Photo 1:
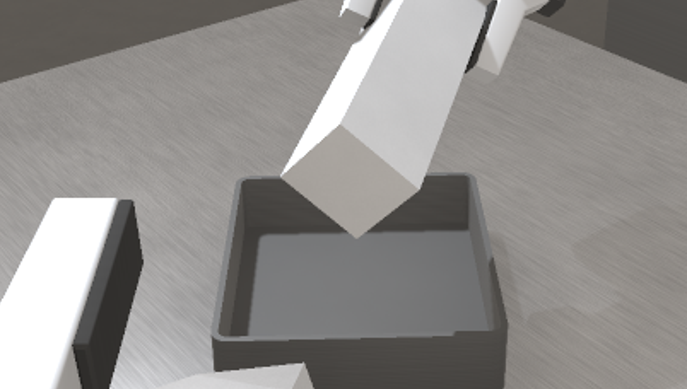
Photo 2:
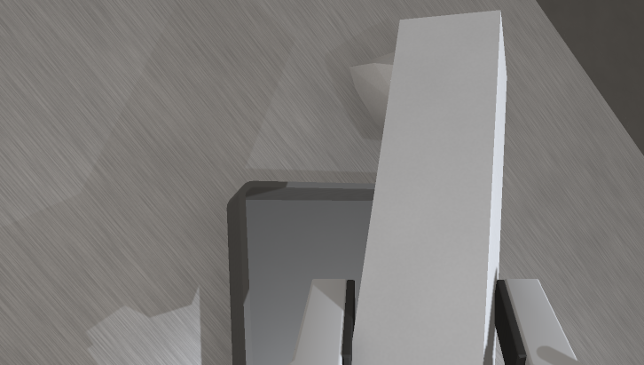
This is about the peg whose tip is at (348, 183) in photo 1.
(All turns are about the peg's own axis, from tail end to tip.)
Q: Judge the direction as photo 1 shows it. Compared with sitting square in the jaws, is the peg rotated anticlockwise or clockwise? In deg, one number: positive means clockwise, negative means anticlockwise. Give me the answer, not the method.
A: 15
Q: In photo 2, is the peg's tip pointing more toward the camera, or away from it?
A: away
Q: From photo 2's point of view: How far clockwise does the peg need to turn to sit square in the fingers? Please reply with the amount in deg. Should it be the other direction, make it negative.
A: 15
